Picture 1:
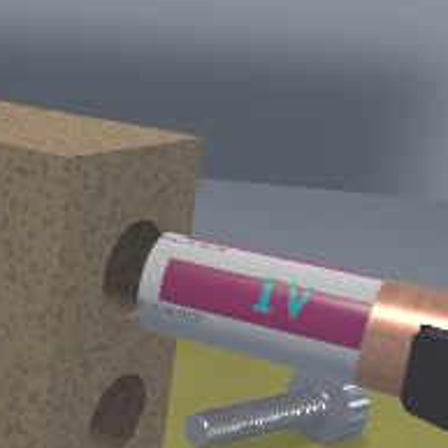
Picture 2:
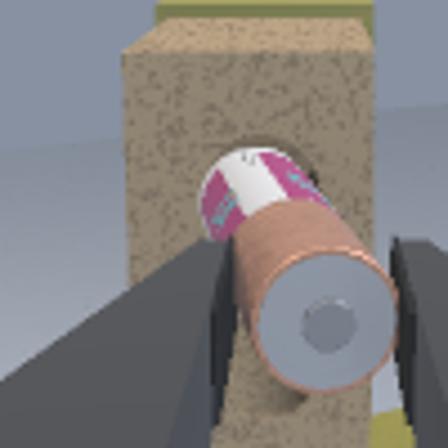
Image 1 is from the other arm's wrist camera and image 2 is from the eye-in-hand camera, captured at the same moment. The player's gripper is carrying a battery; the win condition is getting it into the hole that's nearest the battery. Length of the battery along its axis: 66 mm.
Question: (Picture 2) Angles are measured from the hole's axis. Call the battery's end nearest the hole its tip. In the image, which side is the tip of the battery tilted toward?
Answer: Left
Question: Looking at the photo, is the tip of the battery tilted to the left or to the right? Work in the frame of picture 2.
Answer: To the left.
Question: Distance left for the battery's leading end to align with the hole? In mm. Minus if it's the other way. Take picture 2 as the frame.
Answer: -1.0
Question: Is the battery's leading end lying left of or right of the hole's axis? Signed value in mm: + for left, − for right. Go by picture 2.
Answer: +1.0
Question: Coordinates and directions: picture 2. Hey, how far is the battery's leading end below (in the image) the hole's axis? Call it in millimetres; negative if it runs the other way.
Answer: +0.4
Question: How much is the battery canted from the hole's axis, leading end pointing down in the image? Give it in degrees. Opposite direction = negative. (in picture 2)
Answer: -1
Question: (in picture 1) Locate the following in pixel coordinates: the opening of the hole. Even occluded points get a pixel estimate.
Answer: (134, 270)
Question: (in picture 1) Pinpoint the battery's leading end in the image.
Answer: (157, 280)
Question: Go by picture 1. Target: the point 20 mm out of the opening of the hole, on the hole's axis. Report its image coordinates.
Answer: (228, 297)
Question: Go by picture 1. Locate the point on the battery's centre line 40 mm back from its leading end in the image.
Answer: (382, 335)
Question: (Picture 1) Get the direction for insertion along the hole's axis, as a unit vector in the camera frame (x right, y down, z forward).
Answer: [-0.74, -0.26, 0.62]
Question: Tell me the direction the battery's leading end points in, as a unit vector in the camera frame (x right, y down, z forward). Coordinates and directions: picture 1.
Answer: [-0.84, -0.23, 0.49]
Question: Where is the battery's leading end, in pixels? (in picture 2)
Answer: (254, 201)
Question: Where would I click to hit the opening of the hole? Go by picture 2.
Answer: (261, 191)
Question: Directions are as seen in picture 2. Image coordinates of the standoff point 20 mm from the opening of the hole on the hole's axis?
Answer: (256, 218)
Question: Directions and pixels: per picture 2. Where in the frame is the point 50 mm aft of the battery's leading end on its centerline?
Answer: (306, 287)
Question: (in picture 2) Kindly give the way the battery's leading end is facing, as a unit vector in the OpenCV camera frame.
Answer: [-0.17, -0.28, 0.95]
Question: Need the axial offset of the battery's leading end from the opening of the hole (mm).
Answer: 5.9 mm
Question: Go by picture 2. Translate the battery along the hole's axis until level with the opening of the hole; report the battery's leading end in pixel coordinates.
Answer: (255, 193)
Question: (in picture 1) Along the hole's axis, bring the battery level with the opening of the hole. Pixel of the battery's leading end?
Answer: (131, 273)
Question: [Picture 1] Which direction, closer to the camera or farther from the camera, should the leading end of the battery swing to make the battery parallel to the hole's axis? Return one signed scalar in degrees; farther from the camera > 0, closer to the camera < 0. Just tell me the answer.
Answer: +10
